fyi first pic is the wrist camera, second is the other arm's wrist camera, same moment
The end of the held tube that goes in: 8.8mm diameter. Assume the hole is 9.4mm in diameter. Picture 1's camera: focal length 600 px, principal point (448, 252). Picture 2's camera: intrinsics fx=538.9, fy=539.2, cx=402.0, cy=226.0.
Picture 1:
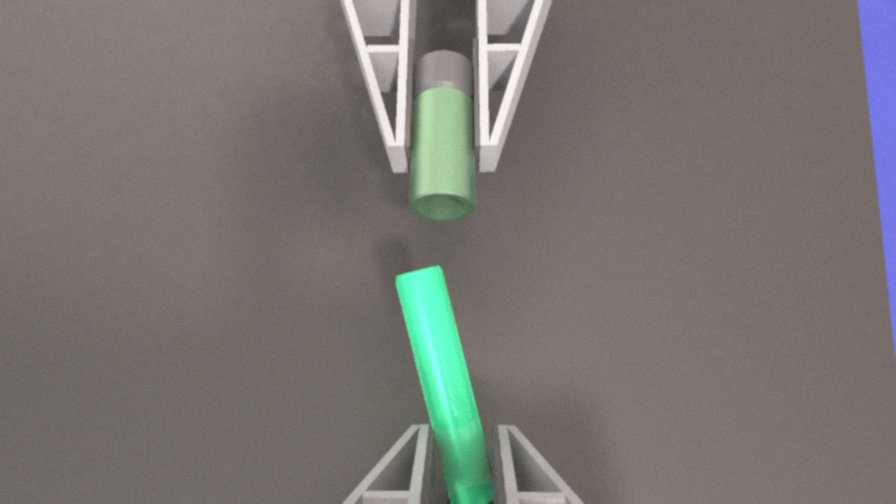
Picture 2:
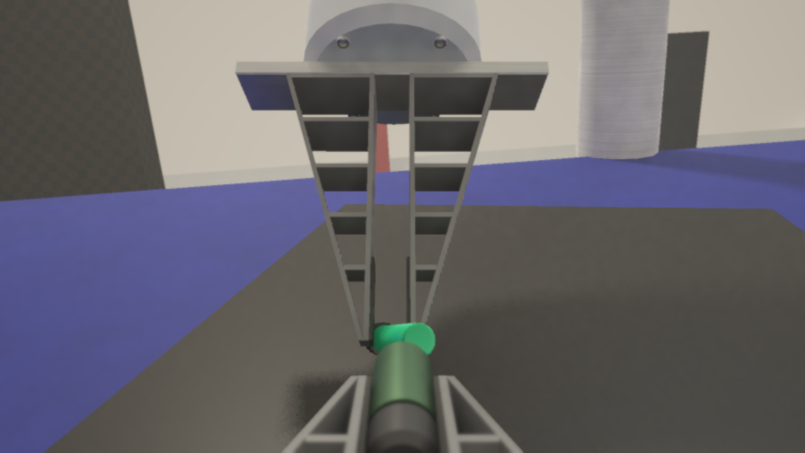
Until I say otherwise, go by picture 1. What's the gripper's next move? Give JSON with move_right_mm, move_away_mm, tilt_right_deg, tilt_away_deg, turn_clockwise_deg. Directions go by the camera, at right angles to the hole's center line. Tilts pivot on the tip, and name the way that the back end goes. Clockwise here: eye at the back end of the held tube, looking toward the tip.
{"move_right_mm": 4.4, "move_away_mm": -0.1, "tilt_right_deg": -15, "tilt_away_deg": -24, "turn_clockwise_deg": 0}
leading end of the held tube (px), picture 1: (417, 271)
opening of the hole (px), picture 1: (442, 208)
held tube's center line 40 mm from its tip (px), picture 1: (470, 480)
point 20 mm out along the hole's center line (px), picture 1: (441, 307)
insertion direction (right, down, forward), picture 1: [0.01, -0.91, 0.40]
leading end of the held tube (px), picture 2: (419, 340)
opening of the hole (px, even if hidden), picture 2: (402, 366)
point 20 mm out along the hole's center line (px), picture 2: (402, 329)
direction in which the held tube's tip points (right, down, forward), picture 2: [0.24, -0.19, -0.95]
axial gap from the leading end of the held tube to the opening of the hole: 13.1 mm
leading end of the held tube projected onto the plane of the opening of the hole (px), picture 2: (421, 365)
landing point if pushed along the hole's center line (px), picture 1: (419, 208)

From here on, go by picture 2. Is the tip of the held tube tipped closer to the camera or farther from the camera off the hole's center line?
closer

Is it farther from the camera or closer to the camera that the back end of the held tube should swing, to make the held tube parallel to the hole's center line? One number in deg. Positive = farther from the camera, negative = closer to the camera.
-25
